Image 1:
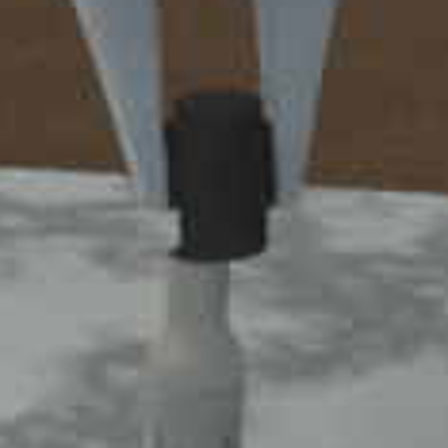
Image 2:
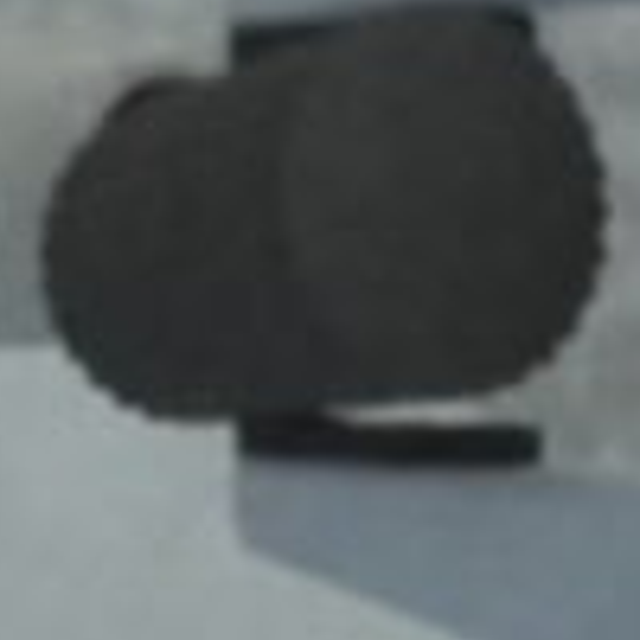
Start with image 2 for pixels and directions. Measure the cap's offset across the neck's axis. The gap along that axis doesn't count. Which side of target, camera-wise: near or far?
Near.
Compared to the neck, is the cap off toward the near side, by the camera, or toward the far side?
Toward the near side, 0.9 mm.
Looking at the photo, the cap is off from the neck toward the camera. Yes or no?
Yes
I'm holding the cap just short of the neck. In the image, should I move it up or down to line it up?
up
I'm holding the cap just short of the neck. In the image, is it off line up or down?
down
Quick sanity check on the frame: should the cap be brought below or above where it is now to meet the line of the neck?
Above
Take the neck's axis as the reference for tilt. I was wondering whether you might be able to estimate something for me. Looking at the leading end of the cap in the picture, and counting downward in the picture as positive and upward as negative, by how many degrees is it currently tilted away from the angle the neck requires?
+3.7°
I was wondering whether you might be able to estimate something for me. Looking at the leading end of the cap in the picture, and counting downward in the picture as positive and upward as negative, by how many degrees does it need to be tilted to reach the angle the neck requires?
-3.7°
